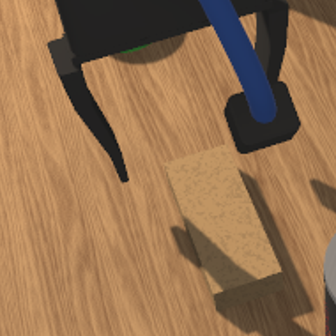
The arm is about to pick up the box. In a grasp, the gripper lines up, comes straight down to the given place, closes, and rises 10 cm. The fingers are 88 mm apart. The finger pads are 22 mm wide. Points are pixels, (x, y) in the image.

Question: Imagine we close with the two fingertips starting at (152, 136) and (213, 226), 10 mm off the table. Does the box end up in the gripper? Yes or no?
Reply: No
